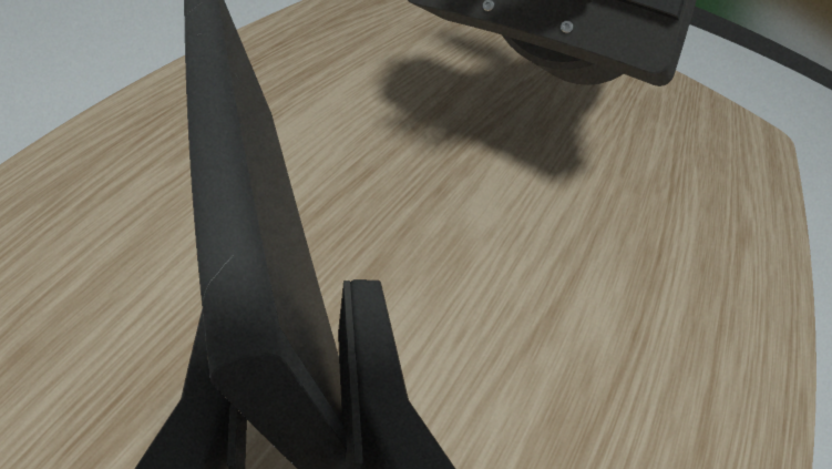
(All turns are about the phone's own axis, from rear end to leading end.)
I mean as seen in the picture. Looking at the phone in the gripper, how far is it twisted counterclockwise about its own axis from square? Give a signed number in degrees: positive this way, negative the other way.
18
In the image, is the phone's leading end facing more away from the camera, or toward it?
Away
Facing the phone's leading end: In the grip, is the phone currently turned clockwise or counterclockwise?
Clockwise
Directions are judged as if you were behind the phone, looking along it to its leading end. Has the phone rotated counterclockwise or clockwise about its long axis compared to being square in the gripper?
Counterclockwise
